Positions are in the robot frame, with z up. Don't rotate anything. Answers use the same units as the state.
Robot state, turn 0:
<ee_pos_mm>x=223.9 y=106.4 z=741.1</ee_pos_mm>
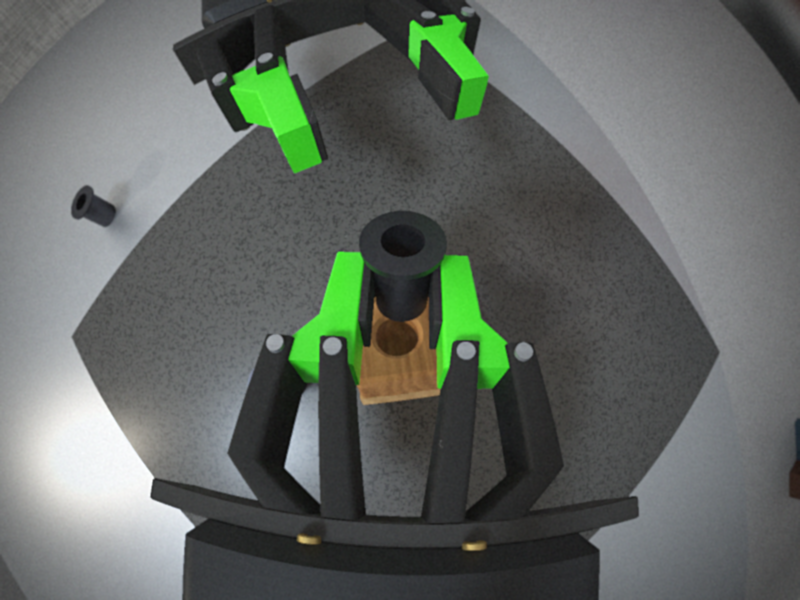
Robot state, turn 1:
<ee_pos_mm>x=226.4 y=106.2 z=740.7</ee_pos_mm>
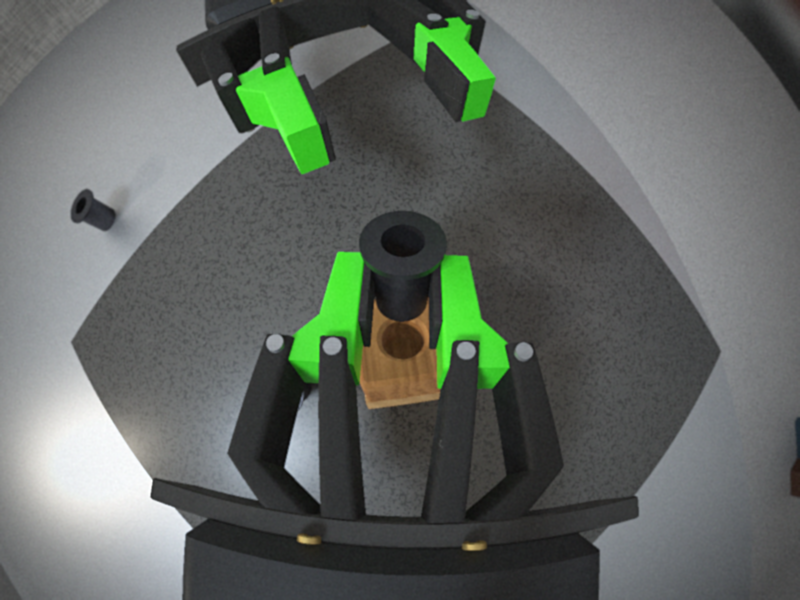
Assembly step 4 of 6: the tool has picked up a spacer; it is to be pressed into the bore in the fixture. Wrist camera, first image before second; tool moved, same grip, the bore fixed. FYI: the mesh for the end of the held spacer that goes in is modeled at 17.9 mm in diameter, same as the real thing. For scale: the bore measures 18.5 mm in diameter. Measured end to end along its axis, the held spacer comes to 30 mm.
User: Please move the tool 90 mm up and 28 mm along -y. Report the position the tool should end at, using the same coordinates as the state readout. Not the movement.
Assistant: x=226.4 y=78.2 z=830.7
